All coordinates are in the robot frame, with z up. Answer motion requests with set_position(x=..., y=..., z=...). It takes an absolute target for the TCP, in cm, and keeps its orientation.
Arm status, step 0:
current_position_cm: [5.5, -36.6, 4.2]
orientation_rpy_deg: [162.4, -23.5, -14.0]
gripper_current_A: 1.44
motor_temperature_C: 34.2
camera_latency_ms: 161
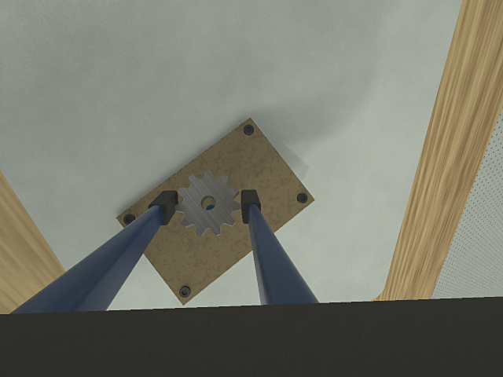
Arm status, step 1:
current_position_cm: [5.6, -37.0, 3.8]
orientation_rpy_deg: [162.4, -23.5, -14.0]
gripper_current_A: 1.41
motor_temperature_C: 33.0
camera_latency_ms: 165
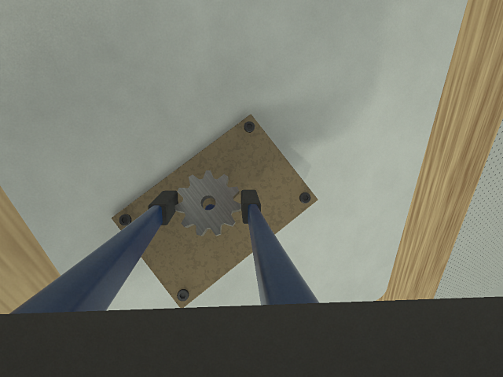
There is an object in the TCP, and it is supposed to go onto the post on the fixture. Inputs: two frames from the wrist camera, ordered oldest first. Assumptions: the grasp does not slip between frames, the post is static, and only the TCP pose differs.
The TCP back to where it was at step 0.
set_position(x=5.5, y=-36.6, z=4.2)
